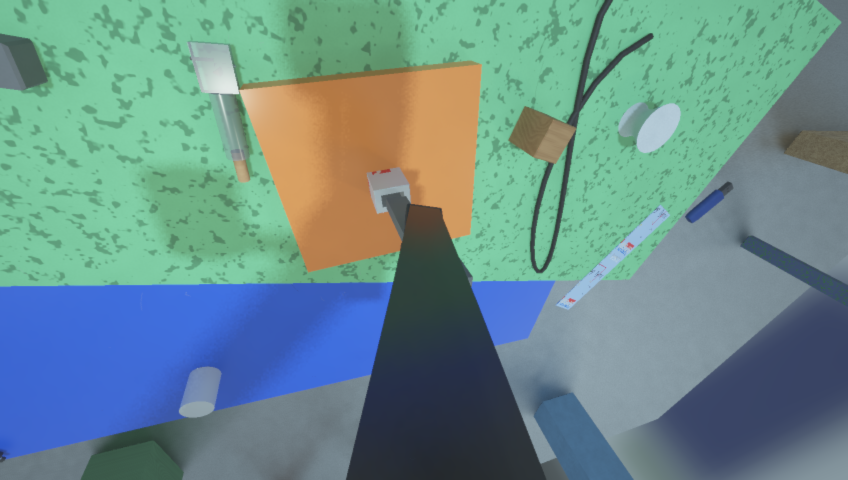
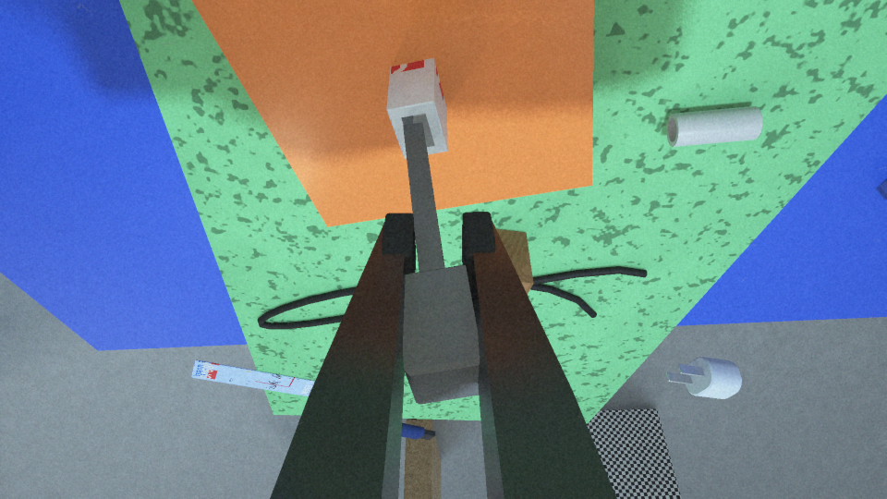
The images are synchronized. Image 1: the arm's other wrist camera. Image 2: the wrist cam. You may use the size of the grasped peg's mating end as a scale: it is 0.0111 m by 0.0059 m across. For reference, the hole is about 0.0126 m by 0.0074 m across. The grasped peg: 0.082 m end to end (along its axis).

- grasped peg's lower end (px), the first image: (396, 202)
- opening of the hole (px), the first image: (393, 199)
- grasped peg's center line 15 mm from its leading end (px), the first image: (402, 213)
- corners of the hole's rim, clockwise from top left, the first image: (380, 195), (403, 191), (405, 203), (382, 207)
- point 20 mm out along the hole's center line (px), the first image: (402, 219)
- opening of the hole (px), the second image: (418, 132)
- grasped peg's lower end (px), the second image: (415, 138)
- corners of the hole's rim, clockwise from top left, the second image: (401, 117), (425, 113), (435, 145), (412, 149)
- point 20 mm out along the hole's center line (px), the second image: (417, 178)
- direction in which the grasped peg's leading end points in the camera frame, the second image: [-0.12, -0.76, 0.64]
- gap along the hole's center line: 1 mm
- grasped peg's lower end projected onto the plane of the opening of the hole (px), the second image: (415, 136)
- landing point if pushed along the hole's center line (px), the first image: (395, 200)

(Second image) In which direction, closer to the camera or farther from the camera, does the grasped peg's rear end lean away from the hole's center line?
closer

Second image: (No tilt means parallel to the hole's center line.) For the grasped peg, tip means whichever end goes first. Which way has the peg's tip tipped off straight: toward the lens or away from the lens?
Away from the lens, by 2°.

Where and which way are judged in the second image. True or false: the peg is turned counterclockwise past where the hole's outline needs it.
False

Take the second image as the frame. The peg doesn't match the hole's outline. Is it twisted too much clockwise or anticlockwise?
clockwise

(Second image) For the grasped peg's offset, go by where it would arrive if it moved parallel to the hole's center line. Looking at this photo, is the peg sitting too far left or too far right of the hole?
It's sitting too far left.

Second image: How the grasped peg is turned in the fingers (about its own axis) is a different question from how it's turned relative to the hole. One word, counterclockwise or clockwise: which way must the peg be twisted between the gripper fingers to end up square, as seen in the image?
clockwise

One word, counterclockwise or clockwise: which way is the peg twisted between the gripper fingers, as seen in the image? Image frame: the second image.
counterclockwise

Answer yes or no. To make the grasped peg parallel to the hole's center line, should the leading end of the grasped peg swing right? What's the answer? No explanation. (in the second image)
yes

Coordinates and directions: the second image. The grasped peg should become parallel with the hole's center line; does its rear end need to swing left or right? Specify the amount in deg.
left, 6°

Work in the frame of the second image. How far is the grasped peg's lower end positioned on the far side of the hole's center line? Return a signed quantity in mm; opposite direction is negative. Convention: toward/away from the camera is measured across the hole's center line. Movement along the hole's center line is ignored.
+2

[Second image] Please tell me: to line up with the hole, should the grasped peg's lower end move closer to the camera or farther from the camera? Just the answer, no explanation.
closer

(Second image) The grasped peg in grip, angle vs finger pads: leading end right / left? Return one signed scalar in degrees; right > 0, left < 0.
-6
